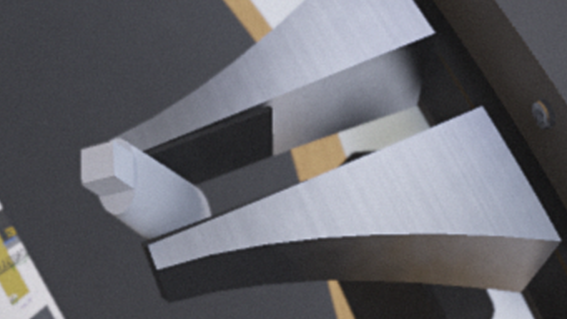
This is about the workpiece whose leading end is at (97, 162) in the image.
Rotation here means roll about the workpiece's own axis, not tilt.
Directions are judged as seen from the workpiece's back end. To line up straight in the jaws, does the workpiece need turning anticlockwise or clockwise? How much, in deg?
17 degrees clockwise
